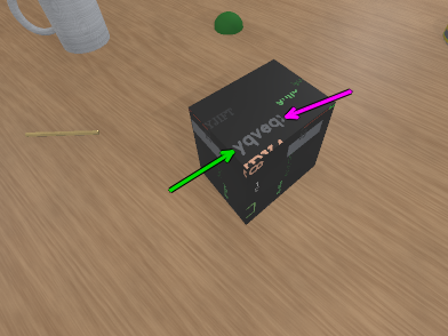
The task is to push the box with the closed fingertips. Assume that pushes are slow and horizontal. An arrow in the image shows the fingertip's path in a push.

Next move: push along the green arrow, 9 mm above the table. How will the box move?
It slides, and turns clockwise by about 25° (seen from above).

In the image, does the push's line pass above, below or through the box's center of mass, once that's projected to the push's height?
Above it

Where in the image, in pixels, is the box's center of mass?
[260, 140]

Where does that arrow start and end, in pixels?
From [170, 190] to [232, 151]
